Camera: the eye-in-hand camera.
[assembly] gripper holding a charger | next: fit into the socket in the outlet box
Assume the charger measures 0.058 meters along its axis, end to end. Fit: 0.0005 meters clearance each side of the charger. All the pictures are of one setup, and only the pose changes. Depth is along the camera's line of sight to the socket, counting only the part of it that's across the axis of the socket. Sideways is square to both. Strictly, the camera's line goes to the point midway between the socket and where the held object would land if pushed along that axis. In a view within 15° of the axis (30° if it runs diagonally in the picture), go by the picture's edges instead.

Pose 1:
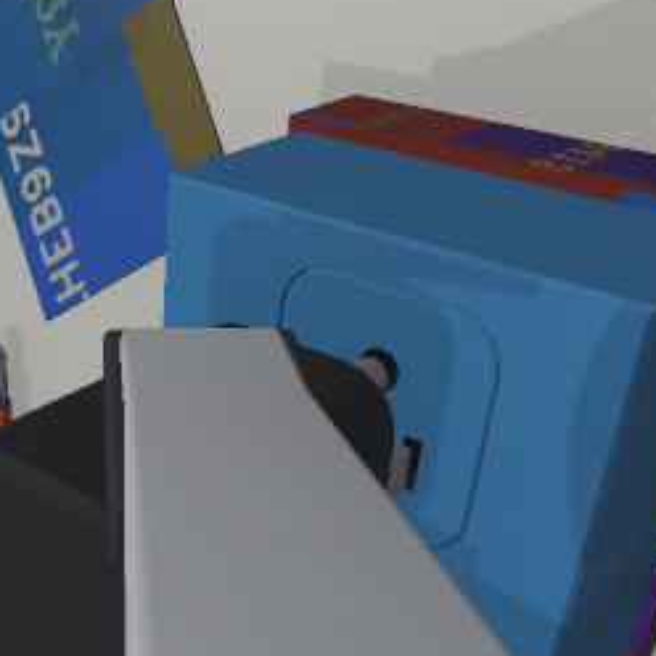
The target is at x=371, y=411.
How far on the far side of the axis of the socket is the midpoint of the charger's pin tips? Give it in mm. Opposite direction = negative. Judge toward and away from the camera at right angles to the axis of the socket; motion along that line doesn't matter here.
0.0
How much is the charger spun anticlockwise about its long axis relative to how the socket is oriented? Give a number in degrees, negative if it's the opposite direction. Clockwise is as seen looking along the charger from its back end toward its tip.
0
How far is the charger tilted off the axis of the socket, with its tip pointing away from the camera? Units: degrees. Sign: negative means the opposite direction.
0
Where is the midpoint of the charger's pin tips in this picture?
x=366, y=415

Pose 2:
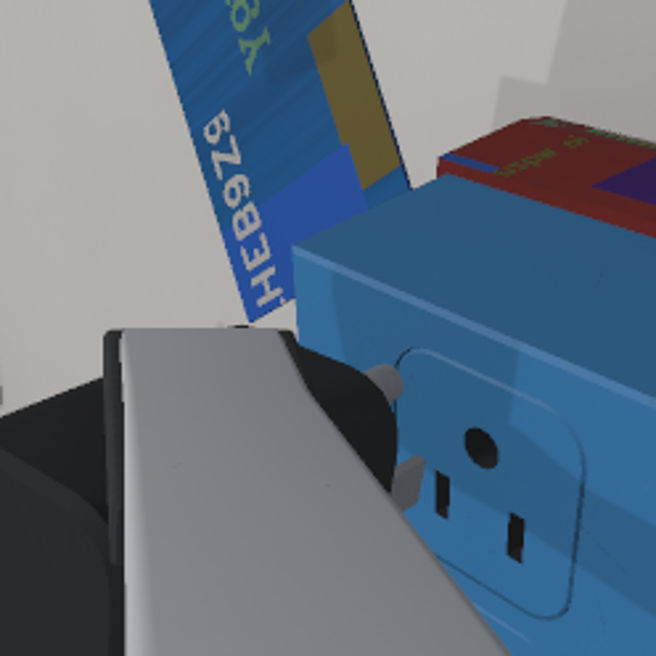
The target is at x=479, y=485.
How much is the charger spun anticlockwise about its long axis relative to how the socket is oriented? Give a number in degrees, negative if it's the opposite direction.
-2
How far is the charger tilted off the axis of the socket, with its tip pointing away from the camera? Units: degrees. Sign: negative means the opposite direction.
14
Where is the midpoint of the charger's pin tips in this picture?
x=382, y=423

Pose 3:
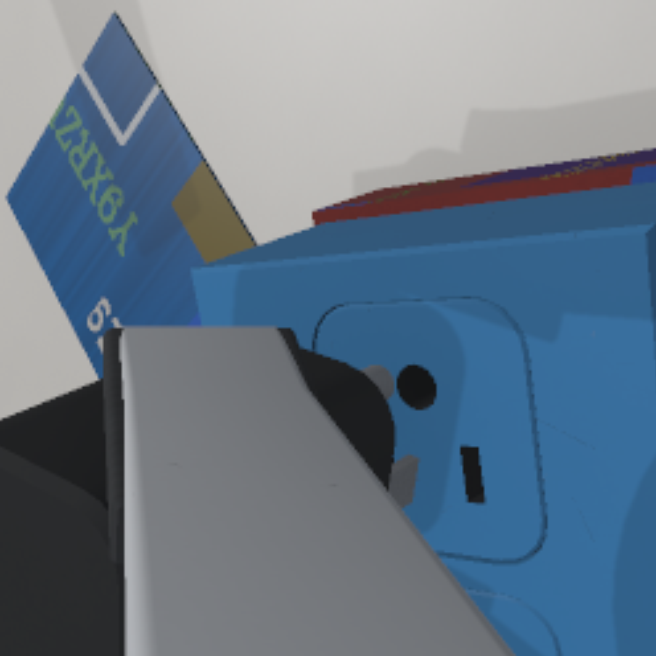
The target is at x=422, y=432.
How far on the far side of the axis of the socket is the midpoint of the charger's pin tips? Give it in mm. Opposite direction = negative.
4.2
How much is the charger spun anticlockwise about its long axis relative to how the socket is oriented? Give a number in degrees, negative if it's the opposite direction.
-18
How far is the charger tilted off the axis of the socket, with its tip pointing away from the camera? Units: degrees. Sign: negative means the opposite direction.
2
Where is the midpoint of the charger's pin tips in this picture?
x=374, y=424

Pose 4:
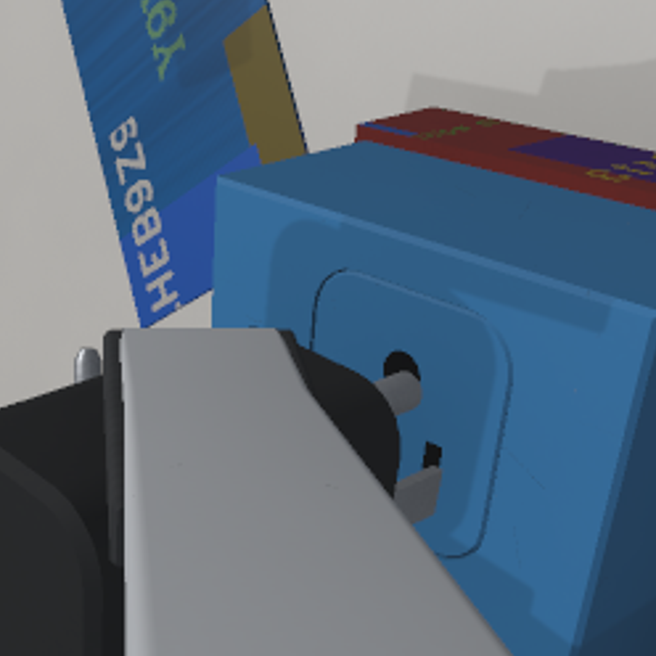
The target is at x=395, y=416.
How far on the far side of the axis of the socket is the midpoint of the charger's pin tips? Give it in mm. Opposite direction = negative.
-2.6
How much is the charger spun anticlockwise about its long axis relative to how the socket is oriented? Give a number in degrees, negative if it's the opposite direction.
-2
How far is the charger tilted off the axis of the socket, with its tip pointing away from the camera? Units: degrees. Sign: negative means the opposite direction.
0
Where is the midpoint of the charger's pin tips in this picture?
x=401, y=432

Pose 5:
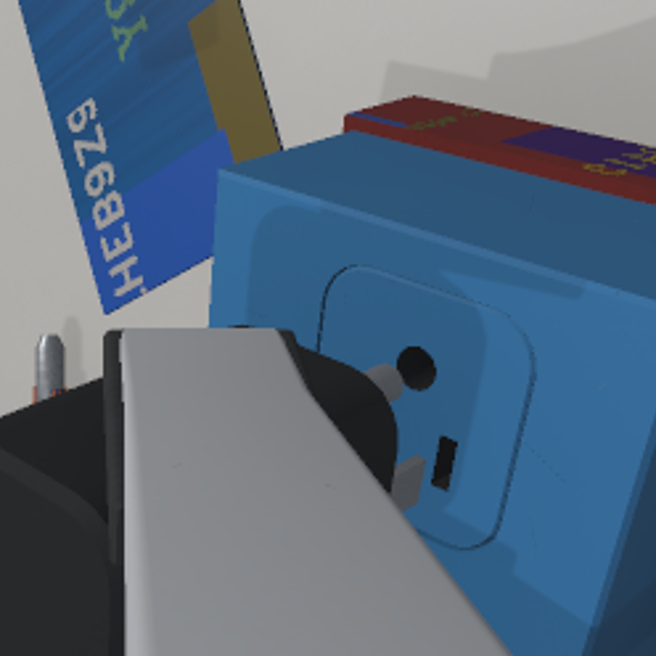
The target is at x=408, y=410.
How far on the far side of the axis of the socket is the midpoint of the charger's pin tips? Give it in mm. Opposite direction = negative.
0.0
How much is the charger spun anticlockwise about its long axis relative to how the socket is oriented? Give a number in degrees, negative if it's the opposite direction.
0
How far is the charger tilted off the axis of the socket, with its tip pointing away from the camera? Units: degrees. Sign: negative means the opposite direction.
0
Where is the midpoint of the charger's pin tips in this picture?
x=382, y=423

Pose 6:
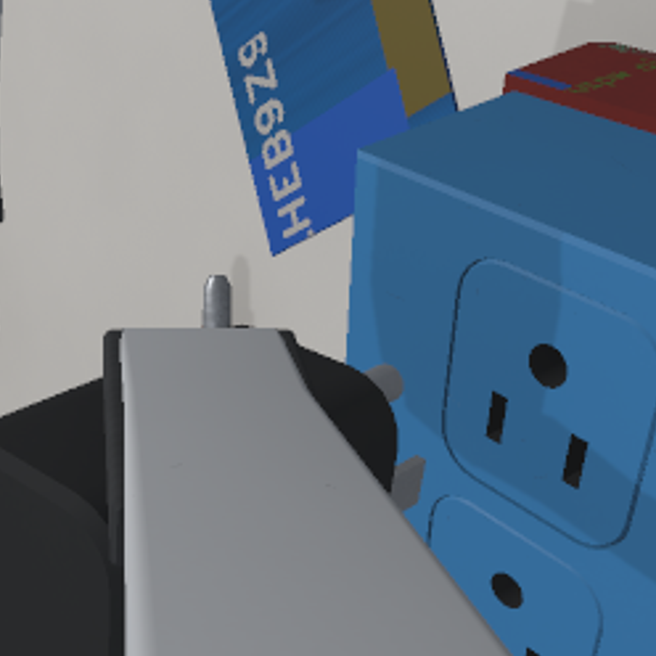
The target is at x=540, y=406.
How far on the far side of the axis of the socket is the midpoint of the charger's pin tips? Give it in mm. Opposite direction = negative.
6.0
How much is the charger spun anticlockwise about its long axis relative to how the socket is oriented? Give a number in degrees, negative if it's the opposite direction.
2
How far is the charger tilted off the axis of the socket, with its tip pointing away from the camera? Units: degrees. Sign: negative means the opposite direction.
12
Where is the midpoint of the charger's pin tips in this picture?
x=382, y=423
